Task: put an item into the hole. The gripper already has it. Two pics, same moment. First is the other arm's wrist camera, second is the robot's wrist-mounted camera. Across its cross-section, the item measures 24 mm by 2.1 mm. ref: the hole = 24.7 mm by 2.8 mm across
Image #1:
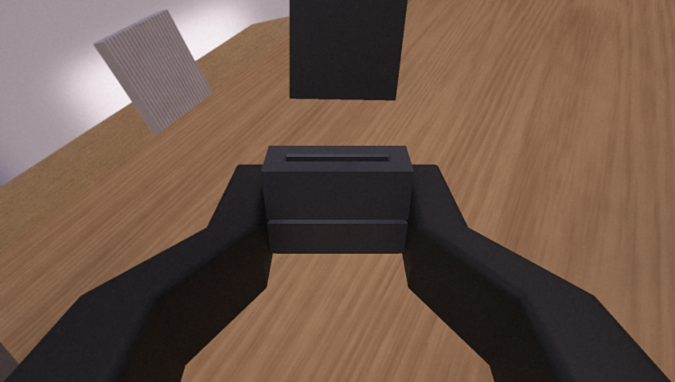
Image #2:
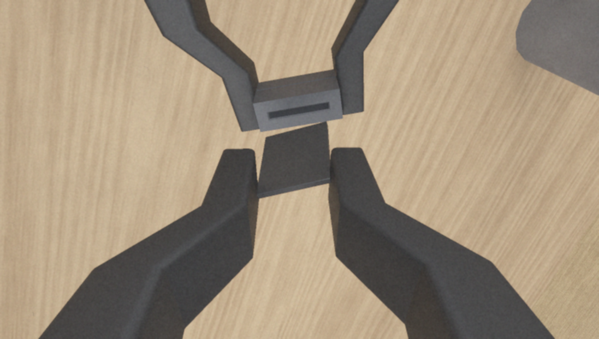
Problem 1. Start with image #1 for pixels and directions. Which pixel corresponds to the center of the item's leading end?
[342, 98]
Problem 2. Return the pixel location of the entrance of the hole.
[337, 157]
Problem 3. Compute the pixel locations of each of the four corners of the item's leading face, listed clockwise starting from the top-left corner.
[289, 96], [393, 98], [395, 100], [289, 98]
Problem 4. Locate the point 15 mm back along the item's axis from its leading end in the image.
[347, 27]
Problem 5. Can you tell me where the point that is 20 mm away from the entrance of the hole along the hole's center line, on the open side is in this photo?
[337, 75]
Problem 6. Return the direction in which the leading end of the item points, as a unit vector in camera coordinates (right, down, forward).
[-0.05, 0.89, 0.45]
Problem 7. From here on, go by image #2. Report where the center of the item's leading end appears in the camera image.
[296, 131]
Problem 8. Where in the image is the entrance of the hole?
[298, 111]
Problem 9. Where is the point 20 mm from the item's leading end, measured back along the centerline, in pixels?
[294, 164]
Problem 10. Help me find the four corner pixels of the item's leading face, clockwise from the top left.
[265, 136], [326, 120], [328, 125], [267, 141]
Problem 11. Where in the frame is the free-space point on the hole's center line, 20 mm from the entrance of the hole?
[299, 133]
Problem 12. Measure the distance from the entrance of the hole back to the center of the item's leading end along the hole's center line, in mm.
14.2
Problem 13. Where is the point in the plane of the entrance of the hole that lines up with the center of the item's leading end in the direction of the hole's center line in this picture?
[296, 115]
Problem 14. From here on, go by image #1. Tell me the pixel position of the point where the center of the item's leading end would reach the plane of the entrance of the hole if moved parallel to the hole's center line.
[342, 154]
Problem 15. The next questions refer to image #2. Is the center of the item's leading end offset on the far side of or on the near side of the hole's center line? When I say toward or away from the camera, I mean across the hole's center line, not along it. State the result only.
Far side
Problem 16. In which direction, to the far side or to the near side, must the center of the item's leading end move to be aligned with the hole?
Near side
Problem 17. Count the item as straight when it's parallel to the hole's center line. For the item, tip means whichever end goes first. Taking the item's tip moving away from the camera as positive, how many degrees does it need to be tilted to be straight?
7°
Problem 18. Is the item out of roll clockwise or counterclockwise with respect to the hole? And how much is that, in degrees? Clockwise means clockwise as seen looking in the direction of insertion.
8° counterclockwise
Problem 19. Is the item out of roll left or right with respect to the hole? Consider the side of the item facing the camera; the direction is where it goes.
Left
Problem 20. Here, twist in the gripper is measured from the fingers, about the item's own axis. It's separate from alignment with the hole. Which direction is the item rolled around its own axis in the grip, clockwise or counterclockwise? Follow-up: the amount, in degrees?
18° counterclockwise
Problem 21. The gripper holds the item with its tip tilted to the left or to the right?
The tip is tilted to the right.
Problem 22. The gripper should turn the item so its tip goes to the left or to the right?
So the tip goes to the left.
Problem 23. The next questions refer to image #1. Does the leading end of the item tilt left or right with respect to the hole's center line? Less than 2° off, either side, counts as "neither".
Left
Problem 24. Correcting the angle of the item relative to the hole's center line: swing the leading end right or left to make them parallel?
Right
